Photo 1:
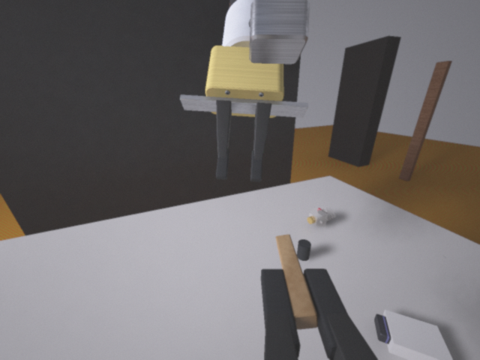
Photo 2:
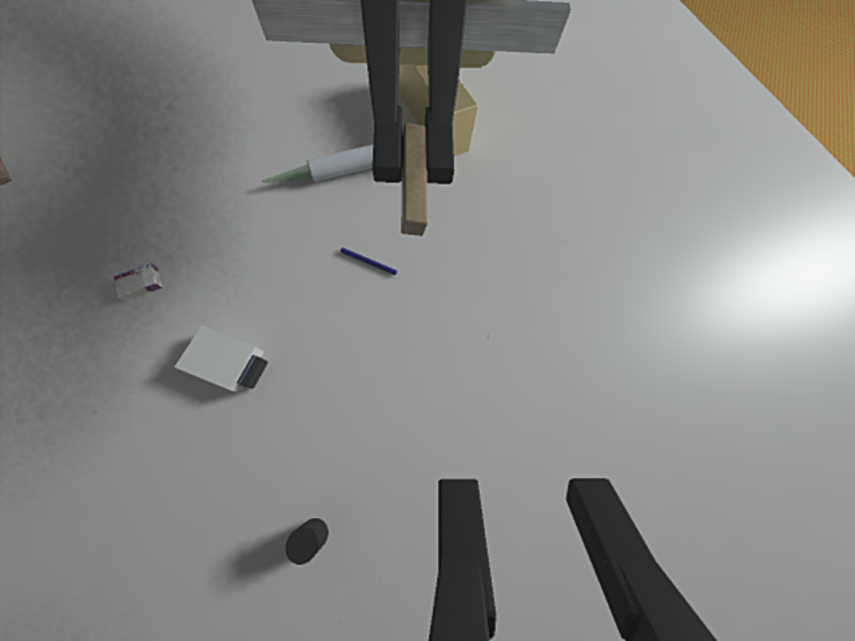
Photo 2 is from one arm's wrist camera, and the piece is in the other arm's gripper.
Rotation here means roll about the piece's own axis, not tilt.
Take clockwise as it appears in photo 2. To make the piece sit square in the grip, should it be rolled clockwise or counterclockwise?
Counterclockwise
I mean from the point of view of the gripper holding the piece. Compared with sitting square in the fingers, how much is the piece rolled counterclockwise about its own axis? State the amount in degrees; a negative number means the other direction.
10
